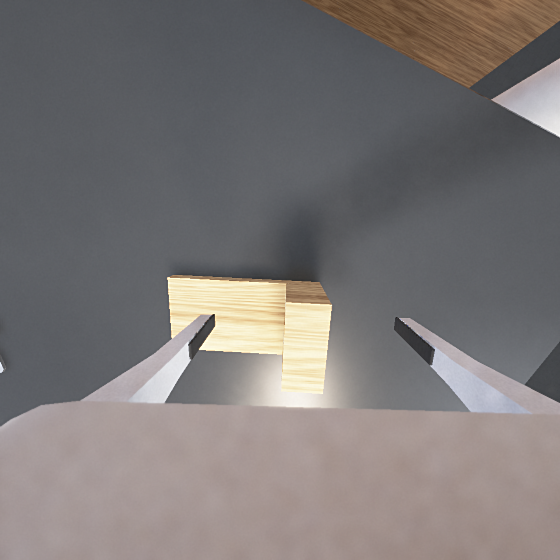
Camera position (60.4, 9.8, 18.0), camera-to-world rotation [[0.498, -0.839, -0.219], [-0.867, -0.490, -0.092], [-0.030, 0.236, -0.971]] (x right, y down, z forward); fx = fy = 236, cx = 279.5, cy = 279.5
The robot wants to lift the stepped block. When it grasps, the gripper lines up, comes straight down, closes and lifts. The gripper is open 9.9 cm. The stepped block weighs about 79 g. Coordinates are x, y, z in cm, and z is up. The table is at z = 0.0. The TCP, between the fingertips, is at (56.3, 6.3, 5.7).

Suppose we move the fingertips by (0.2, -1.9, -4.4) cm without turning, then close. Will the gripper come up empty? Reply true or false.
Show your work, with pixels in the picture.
Open fingertips: (256, 305) and (390, 308)
Their height above the table: 1.3 cm
Way in: clear.
The fingers overlap it by 3.9 cm from their tips.
Width at the pads: 2.6 cm
Once gripped, the pads press on it about 5° from head-on.
Weight: about 79 g
Center of mass: (271, 324), 2.7 cm horizontally from the middle of where it's gripped
The pads can hold that.
Answer: false
